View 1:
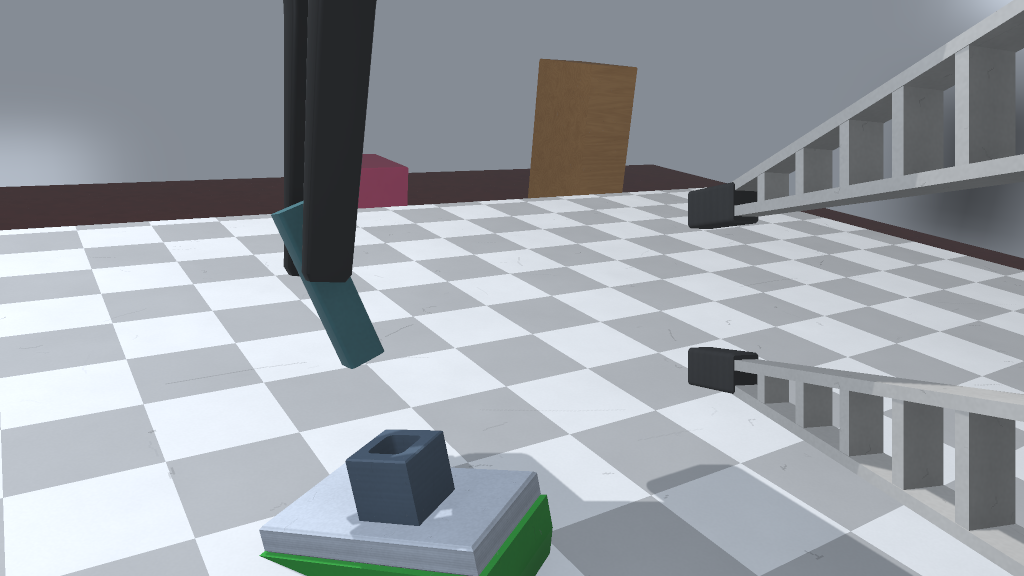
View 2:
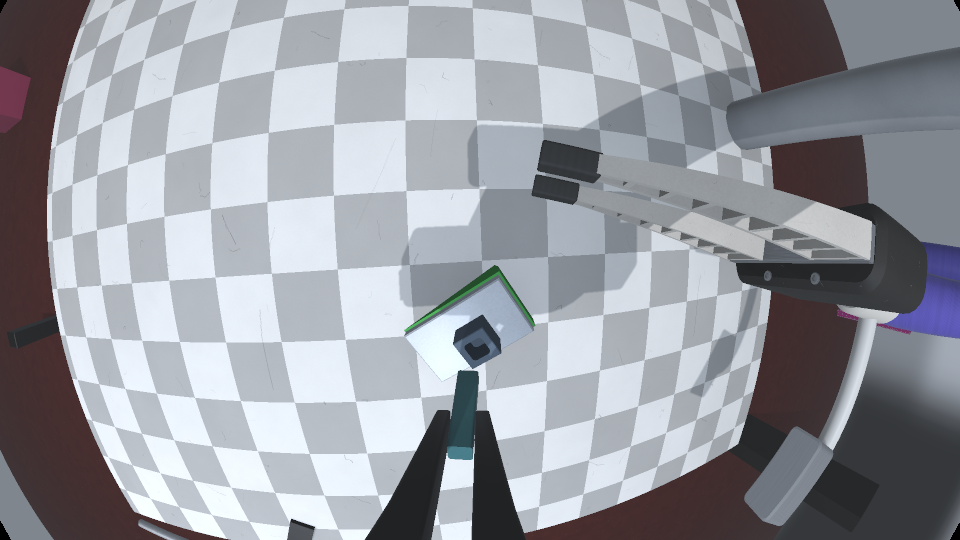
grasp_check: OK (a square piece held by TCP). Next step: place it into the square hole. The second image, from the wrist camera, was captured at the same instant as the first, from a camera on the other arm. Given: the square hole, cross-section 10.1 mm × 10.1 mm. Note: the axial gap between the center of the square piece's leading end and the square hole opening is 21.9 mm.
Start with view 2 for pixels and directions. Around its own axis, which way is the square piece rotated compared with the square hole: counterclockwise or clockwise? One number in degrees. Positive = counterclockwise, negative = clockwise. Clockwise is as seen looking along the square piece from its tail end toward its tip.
-34
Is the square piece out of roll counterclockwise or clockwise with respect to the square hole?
Clockwise
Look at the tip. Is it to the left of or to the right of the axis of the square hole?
Left
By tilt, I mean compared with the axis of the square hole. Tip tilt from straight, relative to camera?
12° toward the camera.
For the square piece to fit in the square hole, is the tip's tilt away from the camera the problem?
No
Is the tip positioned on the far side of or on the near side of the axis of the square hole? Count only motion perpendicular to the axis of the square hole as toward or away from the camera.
Far side
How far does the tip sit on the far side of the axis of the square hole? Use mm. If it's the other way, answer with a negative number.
+2.1
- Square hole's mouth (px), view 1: (394, 444)
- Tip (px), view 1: (363, 357)
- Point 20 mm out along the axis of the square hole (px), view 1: (377, 365)
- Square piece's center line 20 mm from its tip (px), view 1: (327, 281)
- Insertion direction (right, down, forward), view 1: [0.17, 0.96, 0.21]
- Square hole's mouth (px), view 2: (477, 349)
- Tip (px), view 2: (468, 377)
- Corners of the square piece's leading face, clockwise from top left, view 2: (457, 370), (478, 370), (478, 385), (458, 384)
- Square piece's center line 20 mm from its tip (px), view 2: (464, 413)
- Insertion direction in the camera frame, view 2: [0.02, -0.26, 0.96]
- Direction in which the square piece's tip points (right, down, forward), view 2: [0.05, -0.45, 0.89]
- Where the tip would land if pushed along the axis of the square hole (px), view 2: (470, 352)
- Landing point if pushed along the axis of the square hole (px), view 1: (382, 443)
